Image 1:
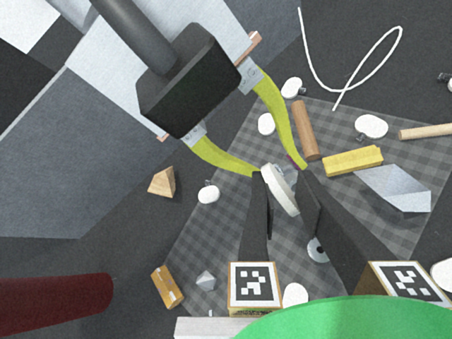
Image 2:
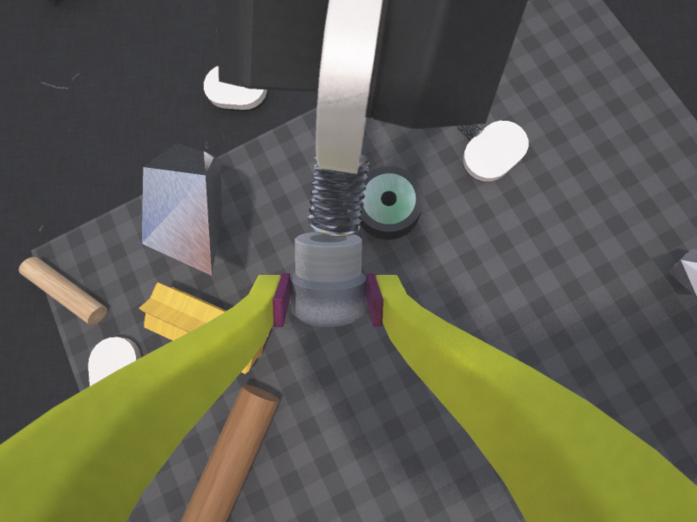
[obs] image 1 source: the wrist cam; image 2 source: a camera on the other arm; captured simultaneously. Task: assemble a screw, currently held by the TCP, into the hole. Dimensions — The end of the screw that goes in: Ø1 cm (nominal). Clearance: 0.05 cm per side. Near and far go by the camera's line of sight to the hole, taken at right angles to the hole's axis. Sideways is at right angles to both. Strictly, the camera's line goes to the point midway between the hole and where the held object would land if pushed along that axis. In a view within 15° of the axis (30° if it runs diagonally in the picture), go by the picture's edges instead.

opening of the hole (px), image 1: [296, 187]
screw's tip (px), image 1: [274, 169]
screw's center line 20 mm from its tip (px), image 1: [279, 183]
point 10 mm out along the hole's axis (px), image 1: [301, 194]
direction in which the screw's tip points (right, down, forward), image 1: [0.03, -0.51, 0.86]
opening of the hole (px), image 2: [328, 238]
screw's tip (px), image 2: [333, 226]
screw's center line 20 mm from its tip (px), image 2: [347, 116]
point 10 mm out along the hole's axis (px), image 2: [328, 204]
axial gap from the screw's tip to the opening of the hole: 1.22 cm
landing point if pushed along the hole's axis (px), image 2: [333, 288]
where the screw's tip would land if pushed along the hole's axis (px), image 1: [269, 161]
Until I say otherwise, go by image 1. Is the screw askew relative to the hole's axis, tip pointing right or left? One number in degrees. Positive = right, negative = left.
8
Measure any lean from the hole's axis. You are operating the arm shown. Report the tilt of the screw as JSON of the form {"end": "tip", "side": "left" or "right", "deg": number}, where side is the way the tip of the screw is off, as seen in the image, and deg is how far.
{"end": "tip", "side": "right", "deg": 8}
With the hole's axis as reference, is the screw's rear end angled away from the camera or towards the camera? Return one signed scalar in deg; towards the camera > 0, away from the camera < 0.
9
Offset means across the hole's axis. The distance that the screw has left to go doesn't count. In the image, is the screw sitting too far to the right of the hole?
No
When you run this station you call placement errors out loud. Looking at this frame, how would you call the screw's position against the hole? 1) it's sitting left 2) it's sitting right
1
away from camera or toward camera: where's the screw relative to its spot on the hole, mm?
toward camera, 43.4 mm
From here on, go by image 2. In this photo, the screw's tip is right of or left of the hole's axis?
right
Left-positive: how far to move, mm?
1.2 mm
